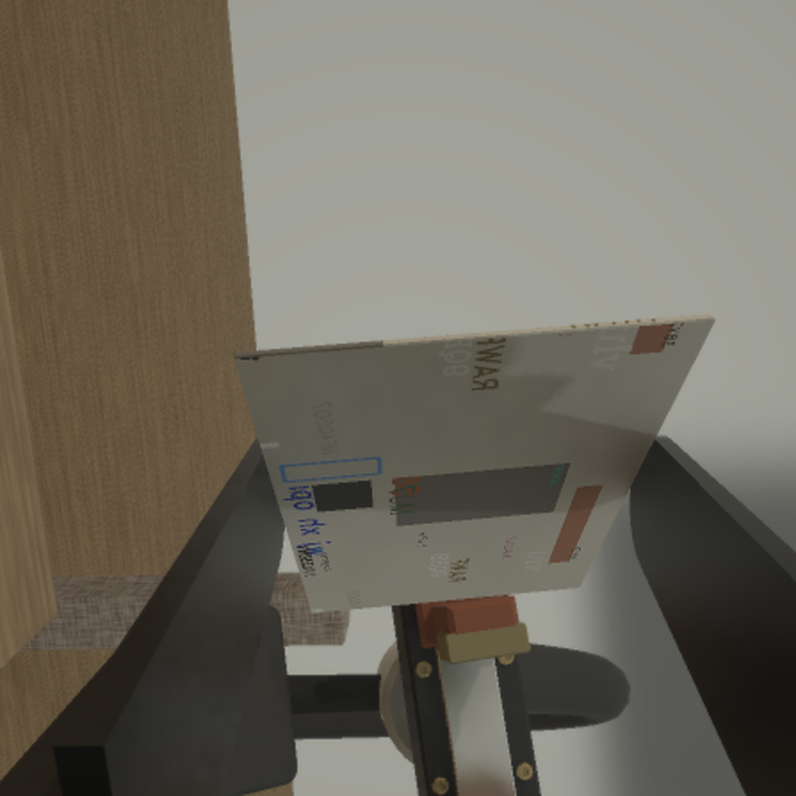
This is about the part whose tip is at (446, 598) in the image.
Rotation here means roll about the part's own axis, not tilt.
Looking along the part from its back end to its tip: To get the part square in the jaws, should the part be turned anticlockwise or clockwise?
clockwise
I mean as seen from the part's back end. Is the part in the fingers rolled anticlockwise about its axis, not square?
yes
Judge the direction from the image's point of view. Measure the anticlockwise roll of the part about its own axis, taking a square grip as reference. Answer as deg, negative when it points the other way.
6
